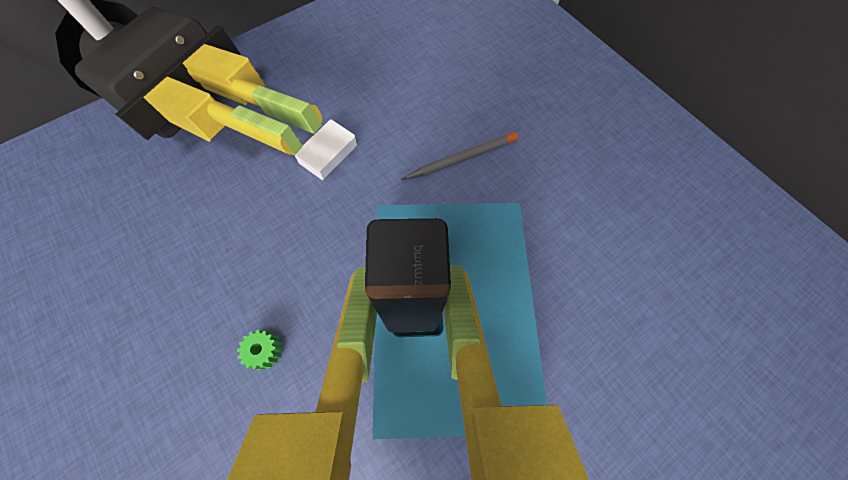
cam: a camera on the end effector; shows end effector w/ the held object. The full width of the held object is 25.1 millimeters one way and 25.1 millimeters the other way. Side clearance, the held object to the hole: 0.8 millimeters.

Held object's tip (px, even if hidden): (411, 306)
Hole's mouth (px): (417, 309)
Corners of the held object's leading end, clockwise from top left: (388, 284), (434, 283), (436, 329), (387, 331)
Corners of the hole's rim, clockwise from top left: (392, 286), (441, 285), (443, 334), (392, 336)
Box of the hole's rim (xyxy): [392, 285, 443, 336]
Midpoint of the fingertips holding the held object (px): (410, 283)
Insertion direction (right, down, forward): [-0.02, 0.36, 0.93]
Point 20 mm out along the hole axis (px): (417, 302)
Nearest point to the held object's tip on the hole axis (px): (417, 304)
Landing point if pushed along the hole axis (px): (412, 312)
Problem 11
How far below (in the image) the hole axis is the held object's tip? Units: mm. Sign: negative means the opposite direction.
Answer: 1.3
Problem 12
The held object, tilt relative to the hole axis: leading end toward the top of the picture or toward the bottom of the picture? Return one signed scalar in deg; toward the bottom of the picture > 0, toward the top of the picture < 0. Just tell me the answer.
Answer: 0
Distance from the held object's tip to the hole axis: 3.3 mm
